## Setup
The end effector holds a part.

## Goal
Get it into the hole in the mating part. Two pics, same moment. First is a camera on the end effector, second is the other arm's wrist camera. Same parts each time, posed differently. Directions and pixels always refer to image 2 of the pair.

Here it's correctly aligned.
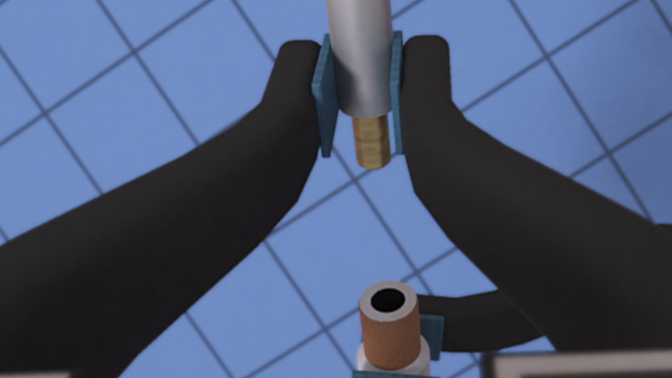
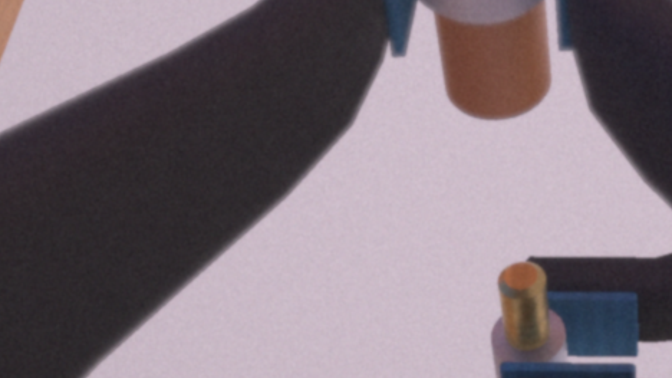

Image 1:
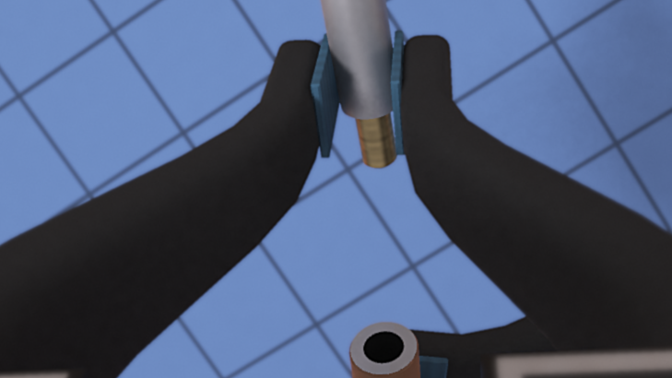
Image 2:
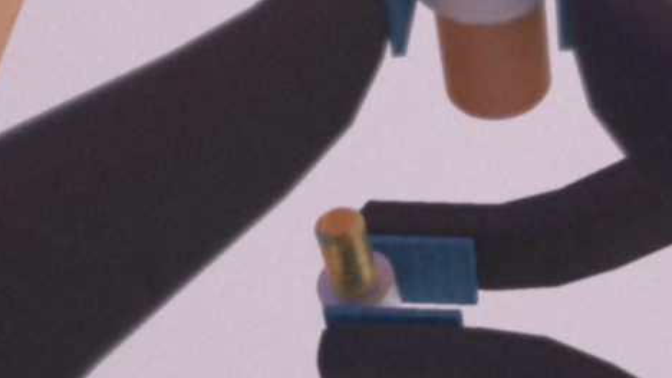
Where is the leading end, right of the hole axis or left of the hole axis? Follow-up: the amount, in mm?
Left, 19 mm

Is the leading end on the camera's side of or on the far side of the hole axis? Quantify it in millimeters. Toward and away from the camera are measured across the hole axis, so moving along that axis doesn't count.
Far side, 5 mm

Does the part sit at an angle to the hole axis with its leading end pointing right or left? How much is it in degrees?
Left, 1 deg

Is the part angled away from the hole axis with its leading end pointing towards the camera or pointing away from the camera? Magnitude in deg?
Towards, 4 deg

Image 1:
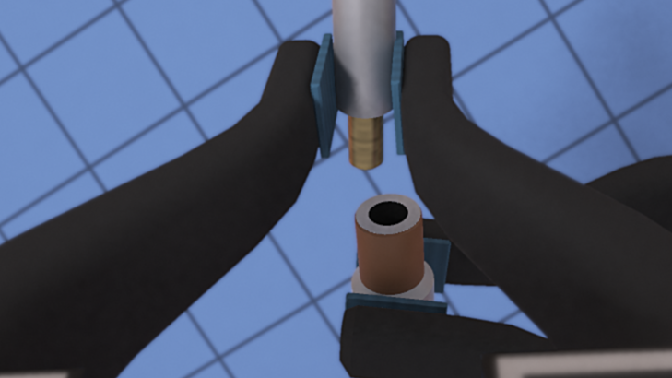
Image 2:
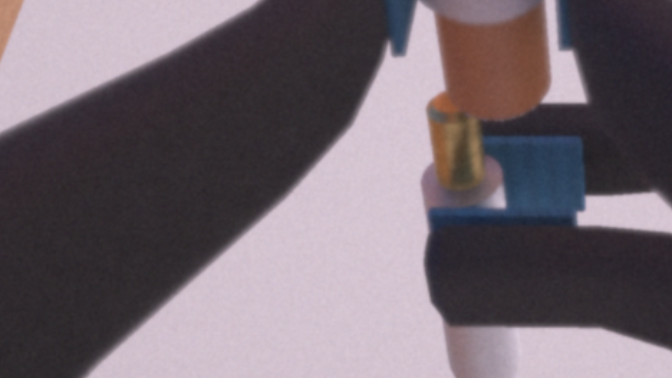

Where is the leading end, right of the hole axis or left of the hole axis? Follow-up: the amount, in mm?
Left, 5 mm

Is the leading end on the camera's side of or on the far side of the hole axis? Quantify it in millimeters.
Far side, 5 mm

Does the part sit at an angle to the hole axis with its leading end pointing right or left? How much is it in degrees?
Right, 1 deg

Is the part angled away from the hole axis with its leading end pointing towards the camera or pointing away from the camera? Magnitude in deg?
Away, 3 deg

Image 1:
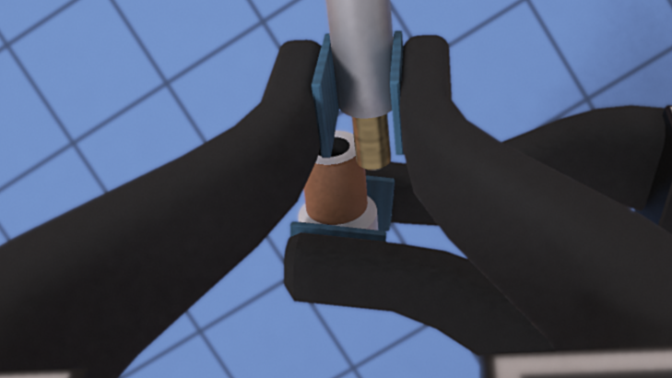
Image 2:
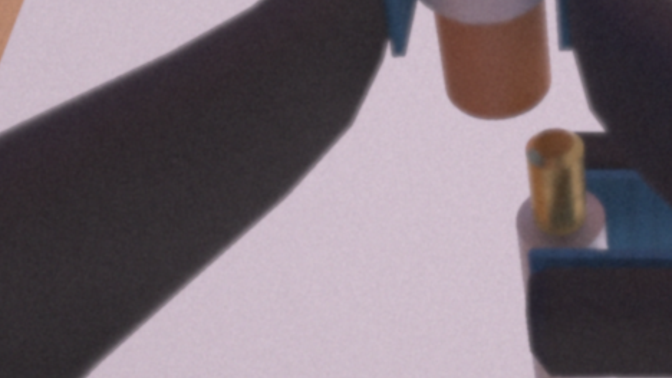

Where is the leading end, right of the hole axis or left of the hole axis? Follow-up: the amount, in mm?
Right, 5 mm

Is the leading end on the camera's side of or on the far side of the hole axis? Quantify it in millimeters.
Camera's side, 8 mm

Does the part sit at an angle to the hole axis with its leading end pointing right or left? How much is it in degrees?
0 deg

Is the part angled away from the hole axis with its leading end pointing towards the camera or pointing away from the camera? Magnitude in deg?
Towards, 2 deg

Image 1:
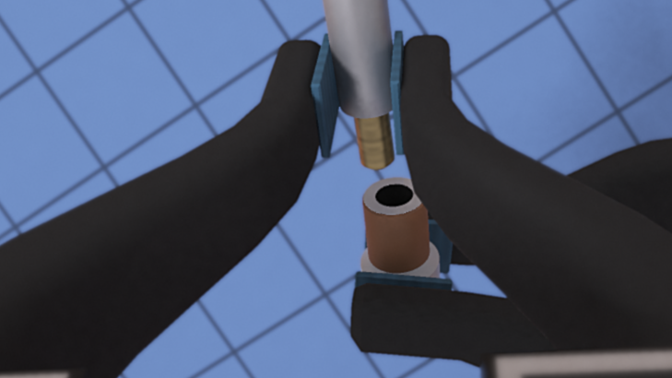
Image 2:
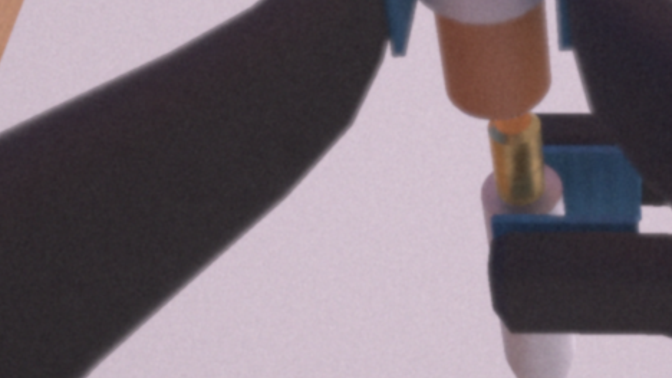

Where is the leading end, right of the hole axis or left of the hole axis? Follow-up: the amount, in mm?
Right, 1 mm

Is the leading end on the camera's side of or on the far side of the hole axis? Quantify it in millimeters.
Far side, 2 mm

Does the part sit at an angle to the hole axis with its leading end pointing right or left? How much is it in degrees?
0 deg

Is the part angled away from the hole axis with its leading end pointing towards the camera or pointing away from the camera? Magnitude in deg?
Towards, 2 deg

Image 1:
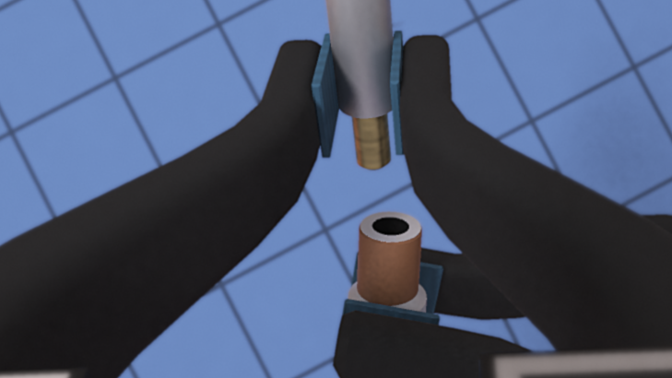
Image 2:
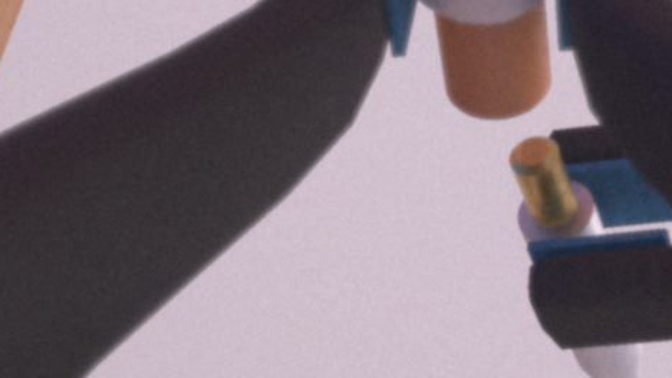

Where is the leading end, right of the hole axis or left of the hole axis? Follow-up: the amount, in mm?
Right, 3 mm

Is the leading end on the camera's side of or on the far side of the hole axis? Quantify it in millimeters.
Far side, 3 mm

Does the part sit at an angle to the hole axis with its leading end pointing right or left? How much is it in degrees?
Left, 10 deg

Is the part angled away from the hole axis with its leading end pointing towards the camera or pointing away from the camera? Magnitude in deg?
Towards, 5 deg
